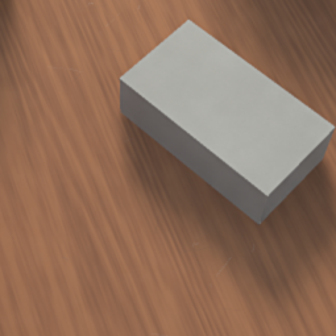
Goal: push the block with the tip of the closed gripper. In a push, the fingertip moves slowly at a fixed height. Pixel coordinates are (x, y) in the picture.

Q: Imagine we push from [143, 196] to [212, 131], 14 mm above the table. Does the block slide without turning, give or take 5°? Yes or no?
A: Yes
